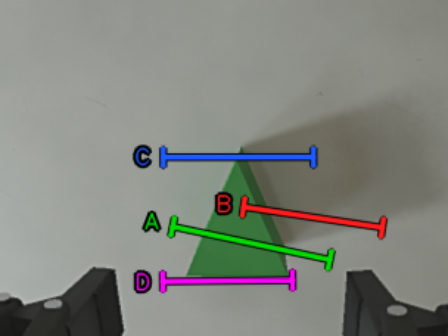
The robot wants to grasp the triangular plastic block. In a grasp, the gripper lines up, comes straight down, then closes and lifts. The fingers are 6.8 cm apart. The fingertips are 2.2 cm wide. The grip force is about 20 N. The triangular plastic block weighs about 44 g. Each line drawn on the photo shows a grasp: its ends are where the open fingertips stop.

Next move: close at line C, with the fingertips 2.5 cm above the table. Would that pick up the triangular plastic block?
Yes
